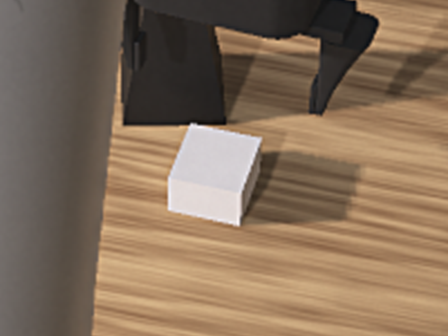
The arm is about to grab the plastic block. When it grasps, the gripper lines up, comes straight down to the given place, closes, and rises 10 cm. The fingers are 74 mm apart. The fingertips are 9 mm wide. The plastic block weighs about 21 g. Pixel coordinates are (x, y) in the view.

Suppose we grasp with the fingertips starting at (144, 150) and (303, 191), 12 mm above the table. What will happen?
It's held firmly, and lifts cleanly.
